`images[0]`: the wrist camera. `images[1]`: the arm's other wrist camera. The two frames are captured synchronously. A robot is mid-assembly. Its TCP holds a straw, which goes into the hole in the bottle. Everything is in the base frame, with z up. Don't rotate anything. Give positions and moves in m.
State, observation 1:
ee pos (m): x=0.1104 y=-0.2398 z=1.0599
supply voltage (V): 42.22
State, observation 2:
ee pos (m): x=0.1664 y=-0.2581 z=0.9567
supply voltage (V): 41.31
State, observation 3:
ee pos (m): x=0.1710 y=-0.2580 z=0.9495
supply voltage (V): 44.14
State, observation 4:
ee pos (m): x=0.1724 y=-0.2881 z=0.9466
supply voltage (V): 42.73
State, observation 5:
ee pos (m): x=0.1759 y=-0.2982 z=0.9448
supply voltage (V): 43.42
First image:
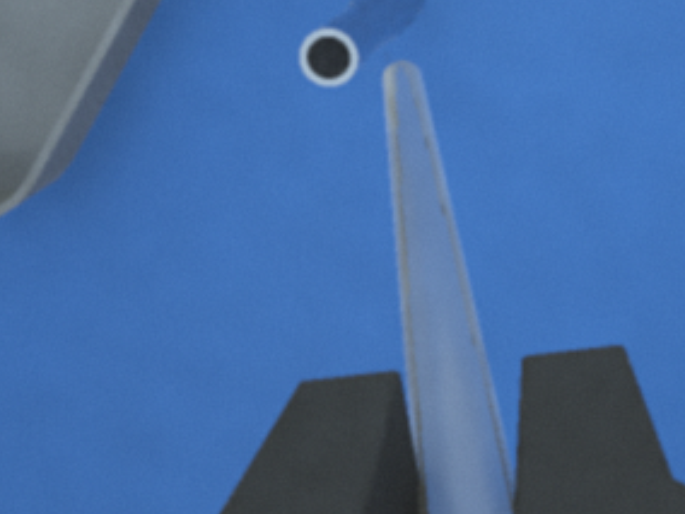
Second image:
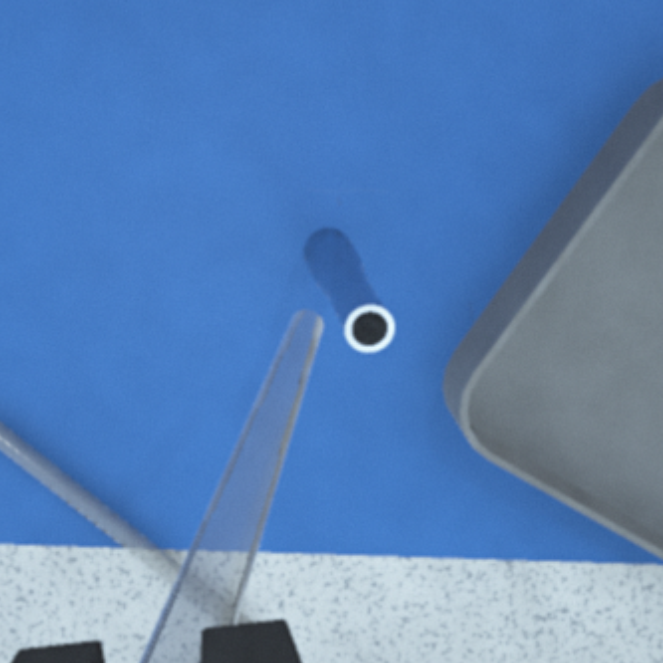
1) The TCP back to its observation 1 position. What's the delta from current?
x=-0.0655 y=0.0584 z=0.1151
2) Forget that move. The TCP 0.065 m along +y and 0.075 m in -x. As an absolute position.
x=0.1009 y=-0.2332 z=0.9448
